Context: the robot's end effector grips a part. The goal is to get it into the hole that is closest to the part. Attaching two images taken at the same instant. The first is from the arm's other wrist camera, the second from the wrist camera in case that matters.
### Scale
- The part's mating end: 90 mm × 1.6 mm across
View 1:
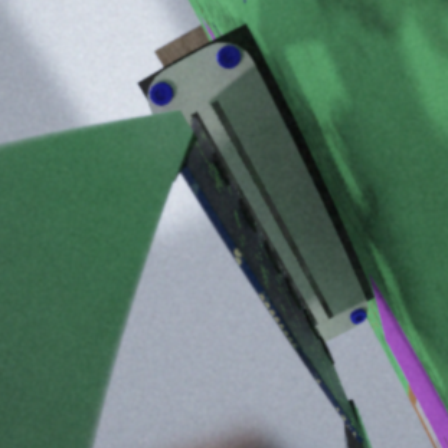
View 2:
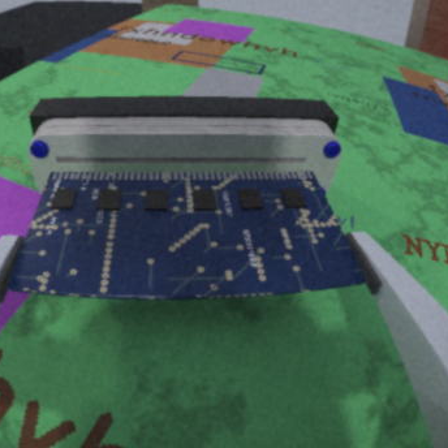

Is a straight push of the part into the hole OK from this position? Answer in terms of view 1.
Yes. It's lined up and straight, so guide it straight in.
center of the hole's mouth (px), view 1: (264, 236)
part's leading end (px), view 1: (267, 248)
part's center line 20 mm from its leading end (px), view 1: (279, 284)
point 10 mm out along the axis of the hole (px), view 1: (269, 251)
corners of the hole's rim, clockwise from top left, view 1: (192, 119), (199, 115), (317, 321), (312, 324)
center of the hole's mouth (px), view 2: (183, 160)
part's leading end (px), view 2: (184, 174)
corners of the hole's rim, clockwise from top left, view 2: (59, 157), (302, 157), (301, 162), (60, 162)
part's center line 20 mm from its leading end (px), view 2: (188, 217)
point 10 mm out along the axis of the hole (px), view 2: (184, 178)
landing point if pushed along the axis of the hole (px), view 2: (183, 159)
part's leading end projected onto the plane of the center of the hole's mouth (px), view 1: (264, 236)
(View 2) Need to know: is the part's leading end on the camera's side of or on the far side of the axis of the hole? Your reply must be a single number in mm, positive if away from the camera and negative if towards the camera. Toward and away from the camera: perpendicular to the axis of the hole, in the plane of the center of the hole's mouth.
-0.1
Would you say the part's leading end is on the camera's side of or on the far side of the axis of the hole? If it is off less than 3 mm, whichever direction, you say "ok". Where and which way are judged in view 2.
ok
